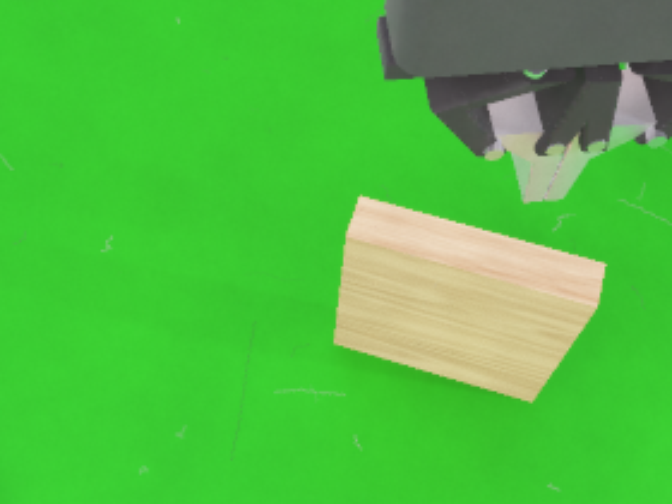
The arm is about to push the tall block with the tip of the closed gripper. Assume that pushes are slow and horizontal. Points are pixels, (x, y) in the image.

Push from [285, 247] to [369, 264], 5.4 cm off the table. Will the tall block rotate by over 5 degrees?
No.
